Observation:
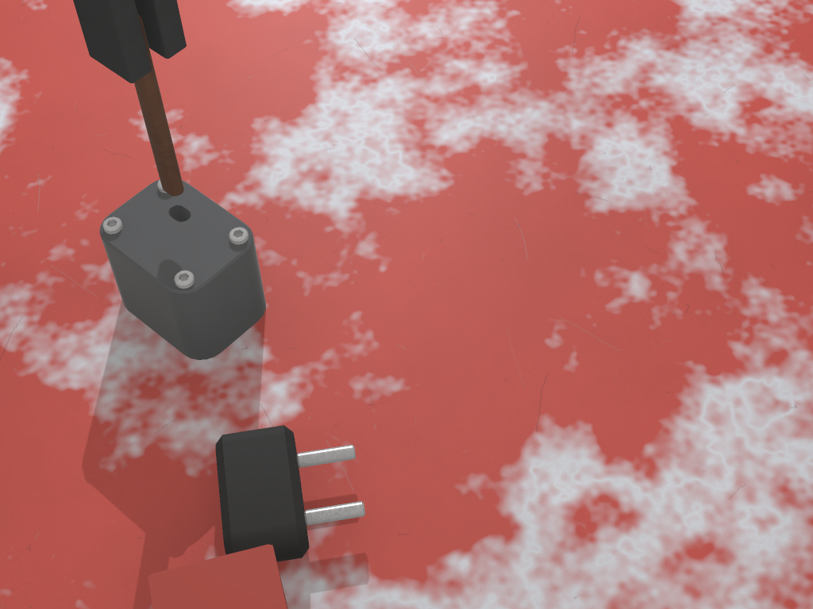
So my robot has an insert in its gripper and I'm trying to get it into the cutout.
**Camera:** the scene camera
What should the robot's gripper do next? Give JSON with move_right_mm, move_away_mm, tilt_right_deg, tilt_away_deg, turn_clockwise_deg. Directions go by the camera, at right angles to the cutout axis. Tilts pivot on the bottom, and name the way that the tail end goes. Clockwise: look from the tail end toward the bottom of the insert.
{"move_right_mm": 0.0, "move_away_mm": 0.1, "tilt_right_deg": 0, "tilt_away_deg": 0, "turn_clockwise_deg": 0}
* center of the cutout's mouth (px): (179, 213)
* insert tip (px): (173, 188)
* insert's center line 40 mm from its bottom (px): (147, 90)
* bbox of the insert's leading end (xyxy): [162, 180, 184, 196]
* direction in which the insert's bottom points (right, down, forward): [0.02, 0.61, 0.80]
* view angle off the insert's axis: 44°
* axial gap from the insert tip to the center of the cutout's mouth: 11.7 mm
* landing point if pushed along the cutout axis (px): (179, 213)
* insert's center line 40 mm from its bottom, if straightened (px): (148, 90)
